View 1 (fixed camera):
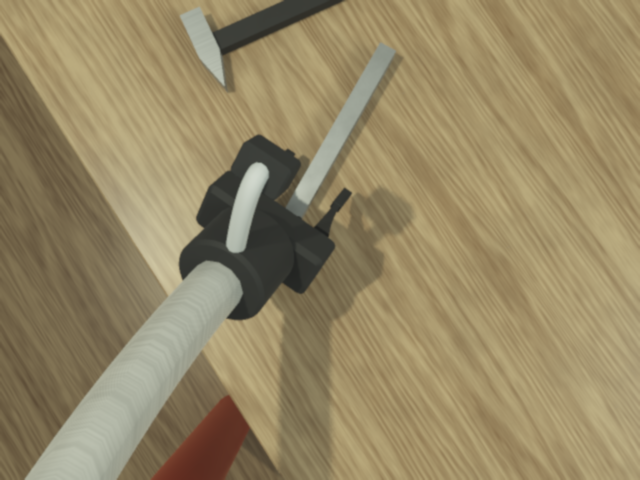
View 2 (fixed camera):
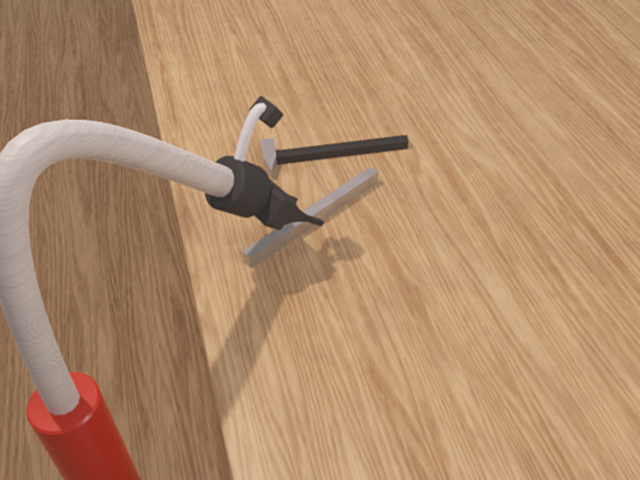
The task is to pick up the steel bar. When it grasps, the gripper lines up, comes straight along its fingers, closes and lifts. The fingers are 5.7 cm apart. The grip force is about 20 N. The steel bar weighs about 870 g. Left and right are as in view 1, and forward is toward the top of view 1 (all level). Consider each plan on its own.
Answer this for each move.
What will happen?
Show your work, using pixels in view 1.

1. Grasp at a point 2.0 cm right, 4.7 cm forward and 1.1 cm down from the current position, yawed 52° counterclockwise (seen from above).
Open fingertips: [311, 137] and [365, 120]
Their height above the table: 1.9 cm
Way in: clear.
The fingers overlap it by 0.9 cm from their tips.
They meet a corner or a slope.
That's too steep for friction to hold.
Answer: It slips out of the fingers as they lift.

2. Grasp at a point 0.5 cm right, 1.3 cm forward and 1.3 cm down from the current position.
Open fingertips: [299, 146] and [346, 179]
Their height above the table: 1.7 cm
Way in: clear.
The fingers overlap it by 1.2 cm from their tips.
Width at the pads: 1.8 cm
Once gripped, the pads press on it about 5° from head-on.
Weight: about 870 g
Center of mass: [322, 164]
The pads can hold that.
Answer: It's held firmly, and lifts cleanly.

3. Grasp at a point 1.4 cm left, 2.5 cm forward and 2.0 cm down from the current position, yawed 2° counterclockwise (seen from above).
Open fingertips: [280, 137] and [328, 168]
Their height above the table: 1.0 cm
Way in: a finger hits the steel bar at [319, 182].
Answer: A finger hits the steel bar on the way in.

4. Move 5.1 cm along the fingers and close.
Open fingertips: [315, 135] and [361, 166]
Their height above the table: -0.6 cm
Way in: a finger hits the table at [356, 175].
Answer: A finger hits the table on the way in.

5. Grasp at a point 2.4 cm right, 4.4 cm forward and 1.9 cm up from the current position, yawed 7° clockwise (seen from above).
Open fingertips: [321, 103] and [366, 143]
Their height above the table: 4.9 cm
Way in: clear.
Between the pads: nothing. They close 3.3 cm to the side of it.
Answer: The fingers miss it, and close on air.

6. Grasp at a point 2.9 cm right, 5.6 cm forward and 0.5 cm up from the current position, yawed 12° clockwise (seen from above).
Open fingertips: [327, 94] and [368, 136]
Their height above the table: 3.5 cm
Way in: clear.
Between the pads: nothing. They close 1.3 cm to the side of it.
Answer: The fingers miss it, and close on air.
